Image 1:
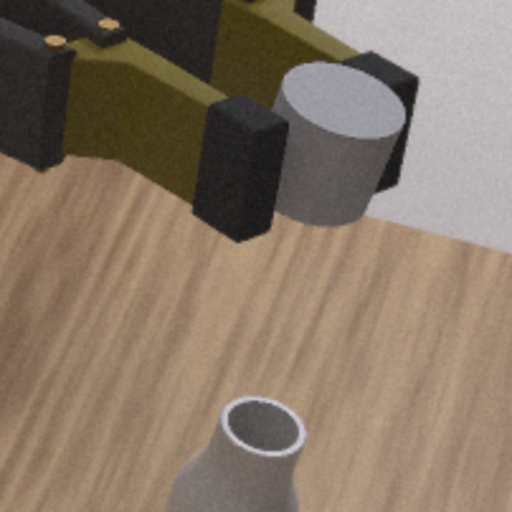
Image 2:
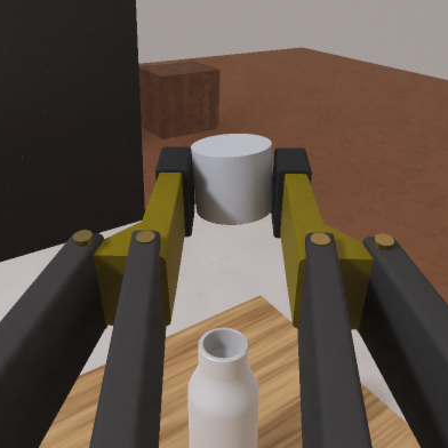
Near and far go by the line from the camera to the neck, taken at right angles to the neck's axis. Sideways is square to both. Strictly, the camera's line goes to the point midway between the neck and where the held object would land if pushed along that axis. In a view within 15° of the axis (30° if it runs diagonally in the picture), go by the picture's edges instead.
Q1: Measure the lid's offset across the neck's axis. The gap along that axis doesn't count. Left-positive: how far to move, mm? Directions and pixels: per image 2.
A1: 3.8 mm
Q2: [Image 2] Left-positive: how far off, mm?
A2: -3.8 mm
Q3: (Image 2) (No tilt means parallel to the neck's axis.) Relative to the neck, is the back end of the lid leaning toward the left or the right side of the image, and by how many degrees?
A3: Toward the left side, 4 degrees
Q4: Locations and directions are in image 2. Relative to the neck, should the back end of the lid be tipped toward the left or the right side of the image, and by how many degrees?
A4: Toward the right side, 4 degrees
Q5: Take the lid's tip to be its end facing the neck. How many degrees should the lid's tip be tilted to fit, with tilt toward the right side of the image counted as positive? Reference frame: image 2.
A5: -4°
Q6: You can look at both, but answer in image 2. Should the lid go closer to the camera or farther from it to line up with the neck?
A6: Farther
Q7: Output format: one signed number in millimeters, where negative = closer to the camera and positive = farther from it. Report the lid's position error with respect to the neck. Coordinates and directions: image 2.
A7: -8.4
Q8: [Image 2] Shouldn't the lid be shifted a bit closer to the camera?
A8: No
